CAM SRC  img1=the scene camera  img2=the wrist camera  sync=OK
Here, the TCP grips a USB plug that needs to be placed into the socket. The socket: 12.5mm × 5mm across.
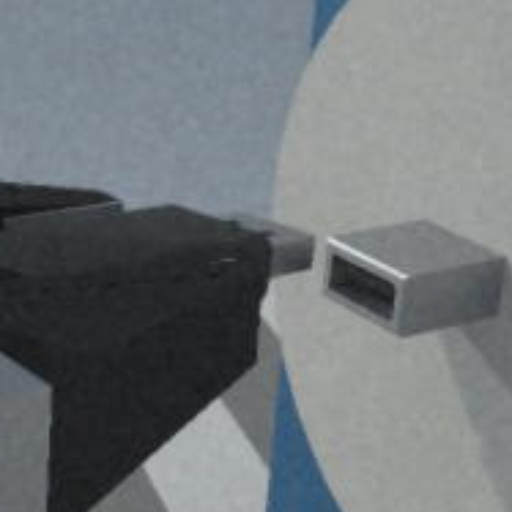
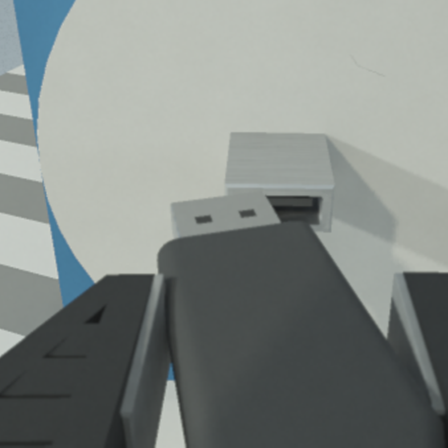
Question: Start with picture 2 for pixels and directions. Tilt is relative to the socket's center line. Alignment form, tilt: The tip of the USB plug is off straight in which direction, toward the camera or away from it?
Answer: The tip is off straight by 6° away from the camera.

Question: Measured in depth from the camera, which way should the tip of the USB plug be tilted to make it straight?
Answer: Toward the camera

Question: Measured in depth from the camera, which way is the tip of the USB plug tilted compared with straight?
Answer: Away from the camera

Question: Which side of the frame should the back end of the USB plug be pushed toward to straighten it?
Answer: Left

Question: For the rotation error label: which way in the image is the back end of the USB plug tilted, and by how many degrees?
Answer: Right, 14°

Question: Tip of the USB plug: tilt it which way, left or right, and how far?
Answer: 14° to the right

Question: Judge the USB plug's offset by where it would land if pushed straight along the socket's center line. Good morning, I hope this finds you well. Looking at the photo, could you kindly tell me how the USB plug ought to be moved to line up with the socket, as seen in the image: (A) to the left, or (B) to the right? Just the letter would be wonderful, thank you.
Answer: B

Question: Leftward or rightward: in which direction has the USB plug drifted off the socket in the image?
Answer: Leftward

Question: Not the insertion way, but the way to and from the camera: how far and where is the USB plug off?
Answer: 4.5 mm too close to the camera

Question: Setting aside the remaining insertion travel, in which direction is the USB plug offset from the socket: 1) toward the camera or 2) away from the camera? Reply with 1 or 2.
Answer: 1
